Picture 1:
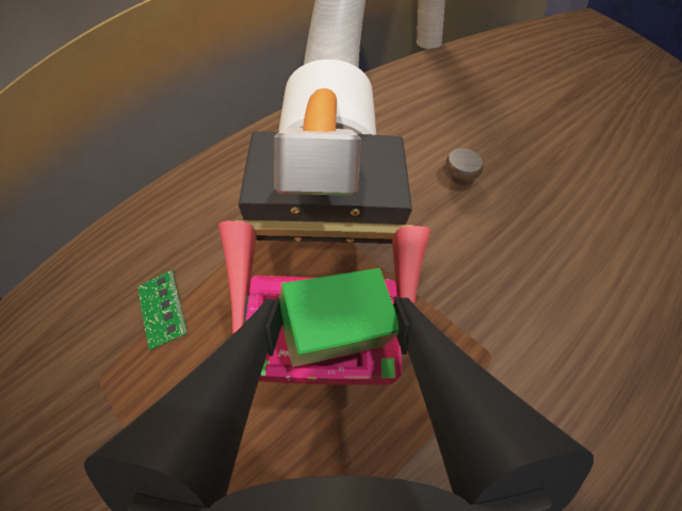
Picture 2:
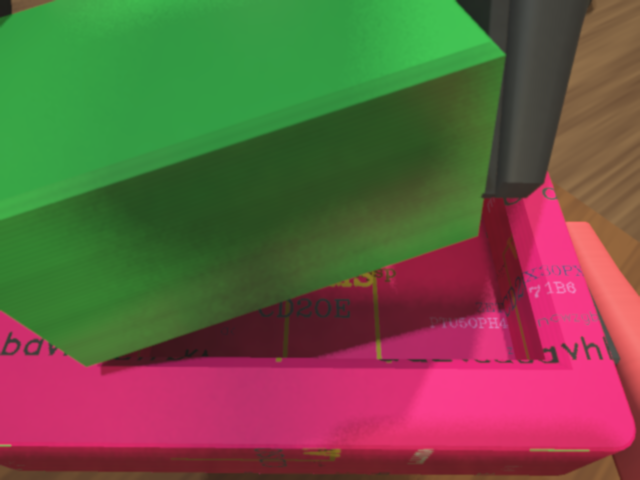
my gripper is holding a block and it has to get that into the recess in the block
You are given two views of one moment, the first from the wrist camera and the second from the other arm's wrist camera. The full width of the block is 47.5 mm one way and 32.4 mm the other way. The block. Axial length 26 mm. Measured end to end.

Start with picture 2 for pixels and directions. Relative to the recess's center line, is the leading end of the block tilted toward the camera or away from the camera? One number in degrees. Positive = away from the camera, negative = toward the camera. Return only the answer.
-2
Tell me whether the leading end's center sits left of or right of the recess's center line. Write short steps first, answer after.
Leading end at (259, 205), recess at (333, 226)
Gap along the axis ≈ 4.7 mm
Pushed straight in, it lands at (262, 225)
Its miss has a component of 70.5 px left
Scale that way ≈ 6.94 px/mm
Offset = 70.5 / 6.94 = 10.2 mm
Answer: Left
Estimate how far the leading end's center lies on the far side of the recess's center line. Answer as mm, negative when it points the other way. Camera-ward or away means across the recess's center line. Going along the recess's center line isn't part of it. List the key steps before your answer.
Picture 2: leading end at (259, 205), recess at (333, 226)
Picture 1: leading end at (331, 326), recess at (310, 328)
Let g be the gap along the axis, d the offset away from picture 2's camera, and s the offset to the right in picture 2
s ≈ -10.2 mm
In picture 2 it looks 2.6 mm out along the axis: 0.59 g + 0.8 d + 0.1 s = 2.6
In picture 1 it looks 0.7 mm out along the axis: 0.34 g - 0.94 d = 0.7
Solving: g = 4.8 mm, d = 1.0 mm
Answer: 1.0
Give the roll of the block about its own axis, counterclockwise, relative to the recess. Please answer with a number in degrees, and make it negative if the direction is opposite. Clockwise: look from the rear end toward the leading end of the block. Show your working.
Across its leading end, its midline runs from (98, 258) to (416, 153)
Matched to the recess, that would run from (105, 221) to (428, 187)
So it's rolled about 16° counterclockwise
Answer: 16
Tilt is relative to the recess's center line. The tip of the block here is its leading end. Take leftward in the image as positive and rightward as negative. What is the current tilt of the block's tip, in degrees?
-10°
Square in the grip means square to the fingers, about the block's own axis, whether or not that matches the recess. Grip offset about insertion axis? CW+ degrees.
-15°
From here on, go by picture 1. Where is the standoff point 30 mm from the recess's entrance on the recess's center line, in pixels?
(309, 305)
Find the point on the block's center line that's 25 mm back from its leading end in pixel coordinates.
(342, 307)
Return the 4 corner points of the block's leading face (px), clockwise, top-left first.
(279, 306), (363, 291), (381, 345), (293, 364)
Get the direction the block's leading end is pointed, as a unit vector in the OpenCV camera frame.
[-0.23, 0.50, 0.84]
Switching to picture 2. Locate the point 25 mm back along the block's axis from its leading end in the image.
(188, 40)
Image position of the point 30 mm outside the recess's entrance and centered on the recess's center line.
(339, 37)
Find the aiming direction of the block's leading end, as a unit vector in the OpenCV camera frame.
[0.17, 0.57, 0.80]
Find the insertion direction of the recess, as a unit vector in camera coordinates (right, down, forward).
[0.00, 0.57, 0.82]
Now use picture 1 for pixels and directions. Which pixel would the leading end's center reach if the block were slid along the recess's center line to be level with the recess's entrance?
(330, 329)
